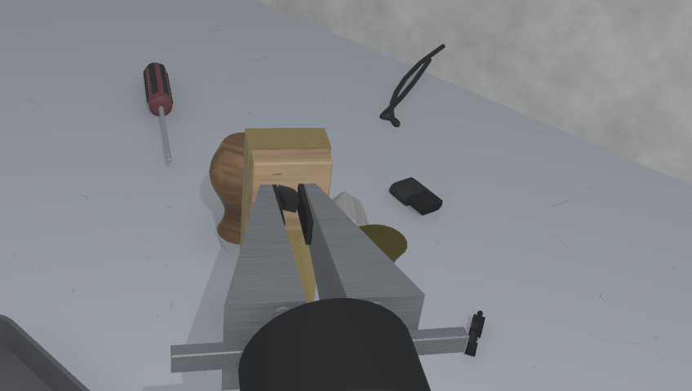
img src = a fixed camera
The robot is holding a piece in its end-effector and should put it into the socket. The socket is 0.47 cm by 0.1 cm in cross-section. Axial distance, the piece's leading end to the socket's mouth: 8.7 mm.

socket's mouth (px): [276, 174]
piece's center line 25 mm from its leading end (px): [290, 206]
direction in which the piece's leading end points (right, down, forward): [-0.25, -0.42, 0.87]
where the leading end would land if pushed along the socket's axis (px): [278, 175]
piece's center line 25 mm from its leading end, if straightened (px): [288, 214]

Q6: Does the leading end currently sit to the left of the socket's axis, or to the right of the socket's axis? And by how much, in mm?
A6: right, 0.9 mm

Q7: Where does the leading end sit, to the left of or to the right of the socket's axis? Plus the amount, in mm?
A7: right, 0.9 mm

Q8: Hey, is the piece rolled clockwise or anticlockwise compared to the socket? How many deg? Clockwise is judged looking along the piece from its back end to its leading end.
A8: Can't tell exactly from this view: probably between 33° clockwise and 0°. A closer look or another angle would help.

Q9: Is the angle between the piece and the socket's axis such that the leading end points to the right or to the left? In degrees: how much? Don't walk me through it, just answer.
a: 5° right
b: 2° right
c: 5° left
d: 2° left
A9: c

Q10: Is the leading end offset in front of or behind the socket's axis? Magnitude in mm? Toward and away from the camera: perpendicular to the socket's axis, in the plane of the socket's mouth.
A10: behind, 0.7 mm

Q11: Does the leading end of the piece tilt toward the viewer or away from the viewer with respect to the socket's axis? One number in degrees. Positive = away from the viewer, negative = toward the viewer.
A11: 9

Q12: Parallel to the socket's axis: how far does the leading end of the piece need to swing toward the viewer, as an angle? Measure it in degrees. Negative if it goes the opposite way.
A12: 9
